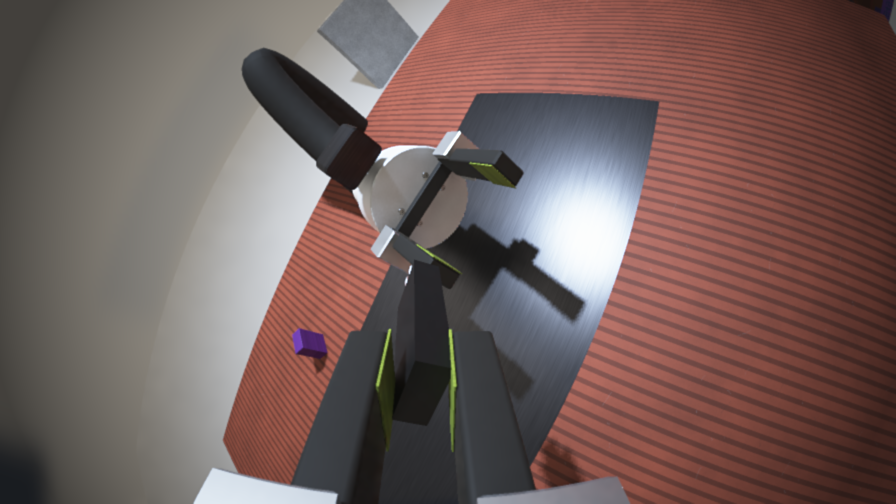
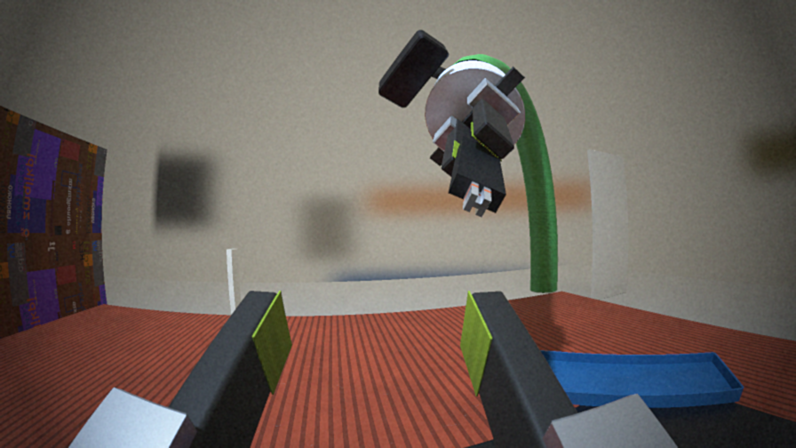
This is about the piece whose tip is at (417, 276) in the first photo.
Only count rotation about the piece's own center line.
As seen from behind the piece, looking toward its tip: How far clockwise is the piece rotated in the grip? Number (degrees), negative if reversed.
18.9
